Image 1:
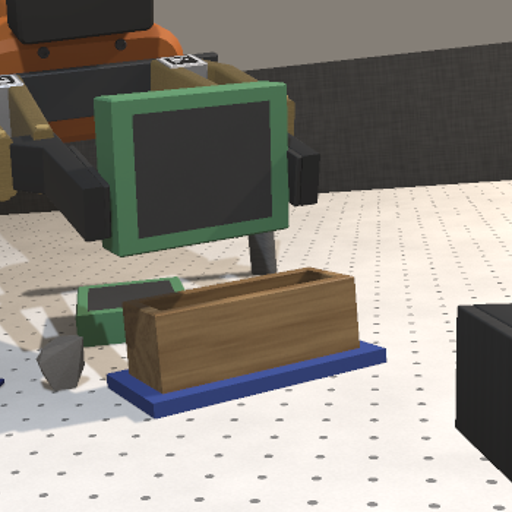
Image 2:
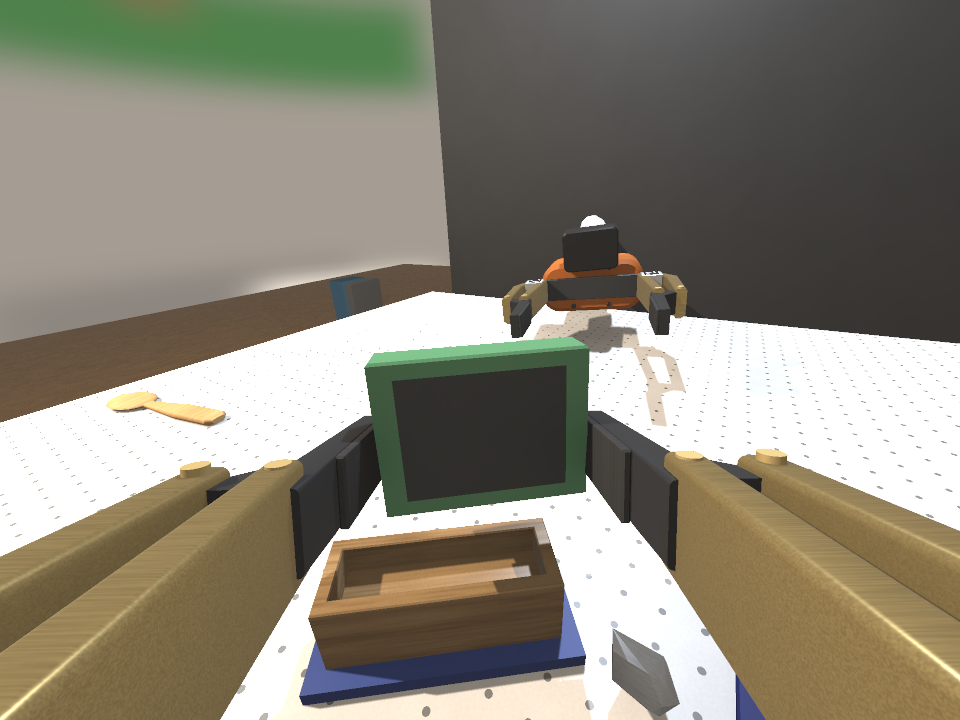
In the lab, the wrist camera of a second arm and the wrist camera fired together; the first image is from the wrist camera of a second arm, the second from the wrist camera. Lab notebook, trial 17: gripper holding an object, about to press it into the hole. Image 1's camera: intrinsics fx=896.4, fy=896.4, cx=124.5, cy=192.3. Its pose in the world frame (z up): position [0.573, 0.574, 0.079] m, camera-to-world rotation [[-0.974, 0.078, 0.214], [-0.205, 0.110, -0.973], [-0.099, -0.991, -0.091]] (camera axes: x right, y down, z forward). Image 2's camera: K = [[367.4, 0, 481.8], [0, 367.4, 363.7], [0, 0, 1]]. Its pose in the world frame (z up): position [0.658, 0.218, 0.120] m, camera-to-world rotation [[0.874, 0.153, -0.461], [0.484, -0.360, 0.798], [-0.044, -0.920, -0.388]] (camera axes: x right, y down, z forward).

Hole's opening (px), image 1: (238, 288)
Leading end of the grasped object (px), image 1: (197, 239)
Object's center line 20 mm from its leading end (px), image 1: (195, 176)
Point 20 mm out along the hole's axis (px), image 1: (233, 228)
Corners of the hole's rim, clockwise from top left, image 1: (139, 301), (306, 269), (335, 276), (161, 310)
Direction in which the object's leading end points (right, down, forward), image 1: [0.05, 0.98, 0.19]
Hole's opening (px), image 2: (439, 560)
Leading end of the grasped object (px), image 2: (486, 493)
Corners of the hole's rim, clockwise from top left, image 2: (342, 549), (533, 527), (546, 573), (328, 600)
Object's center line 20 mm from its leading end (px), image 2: (482, 436)
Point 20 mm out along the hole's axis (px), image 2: (433, 512)
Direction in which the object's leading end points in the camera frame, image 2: [0.06, 0.96, 0.28]
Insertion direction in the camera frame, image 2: [0.04, 0.92, 0.39]
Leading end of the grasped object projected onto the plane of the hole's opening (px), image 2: (488, 538)
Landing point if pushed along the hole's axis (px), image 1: (203, 300)

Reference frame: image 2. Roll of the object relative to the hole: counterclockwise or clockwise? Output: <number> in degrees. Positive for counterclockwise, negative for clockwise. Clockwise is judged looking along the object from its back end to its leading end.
+1

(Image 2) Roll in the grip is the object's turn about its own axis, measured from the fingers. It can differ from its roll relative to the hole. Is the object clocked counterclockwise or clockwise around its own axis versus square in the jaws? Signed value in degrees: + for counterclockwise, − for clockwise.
+6

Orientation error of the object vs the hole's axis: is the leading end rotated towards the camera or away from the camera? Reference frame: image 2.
Towards

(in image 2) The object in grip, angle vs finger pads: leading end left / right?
Right

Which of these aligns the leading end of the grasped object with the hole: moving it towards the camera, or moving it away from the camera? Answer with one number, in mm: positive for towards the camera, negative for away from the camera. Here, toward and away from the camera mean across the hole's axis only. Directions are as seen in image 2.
+6

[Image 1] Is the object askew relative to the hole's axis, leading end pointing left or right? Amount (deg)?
3° left

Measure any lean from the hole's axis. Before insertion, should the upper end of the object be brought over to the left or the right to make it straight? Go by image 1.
left
